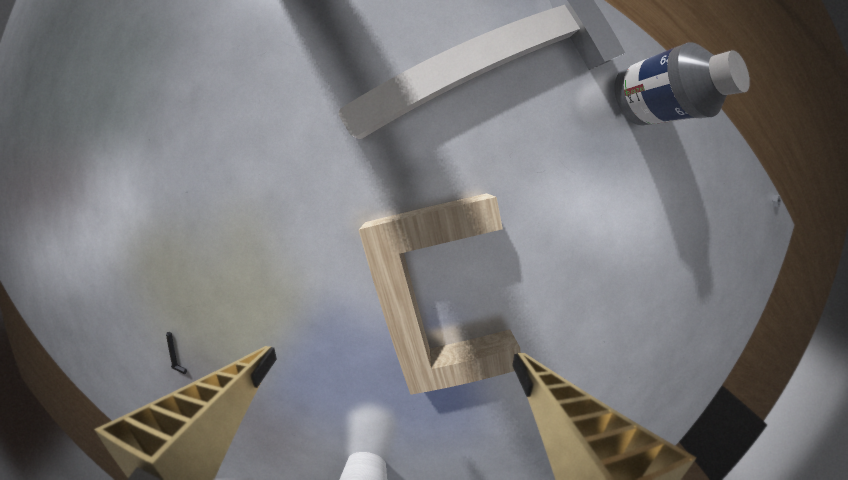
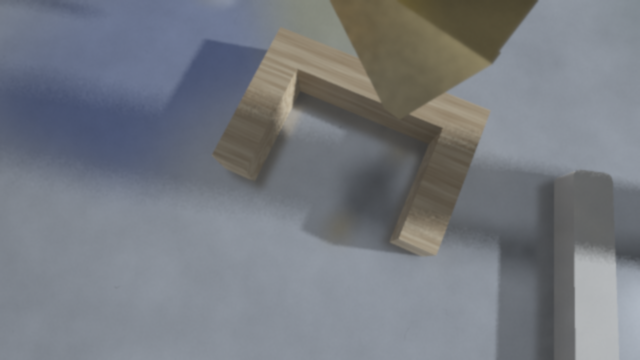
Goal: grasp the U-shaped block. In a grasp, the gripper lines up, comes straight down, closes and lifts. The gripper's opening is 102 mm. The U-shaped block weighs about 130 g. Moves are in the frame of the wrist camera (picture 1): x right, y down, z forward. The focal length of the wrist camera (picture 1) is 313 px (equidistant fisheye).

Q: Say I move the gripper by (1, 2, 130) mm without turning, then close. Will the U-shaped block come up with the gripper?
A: Yes

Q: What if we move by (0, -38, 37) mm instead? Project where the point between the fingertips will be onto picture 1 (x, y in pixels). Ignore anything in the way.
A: (397, 264)

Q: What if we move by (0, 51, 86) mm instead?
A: (405, 382)
